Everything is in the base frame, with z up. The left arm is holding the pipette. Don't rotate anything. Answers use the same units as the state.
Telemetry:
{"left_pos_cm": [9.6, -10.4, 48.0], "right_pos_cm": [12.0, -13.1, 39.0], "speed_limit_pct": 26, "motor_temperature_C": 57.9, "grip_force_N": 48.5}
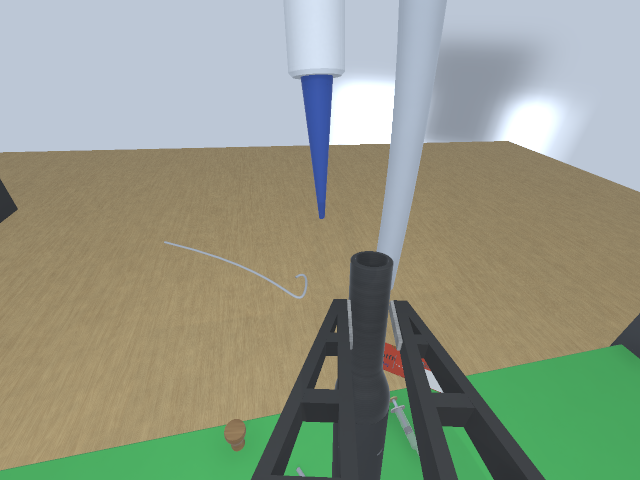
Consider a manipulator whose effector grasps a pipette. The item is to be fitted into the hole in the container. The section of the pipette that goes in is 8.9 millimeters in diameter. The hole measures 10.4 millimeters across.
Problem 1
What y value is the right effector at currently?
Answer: -13.1 cm
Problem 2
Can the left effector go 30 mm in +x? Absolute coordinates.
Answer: [12.6, -10.4, 48.0]
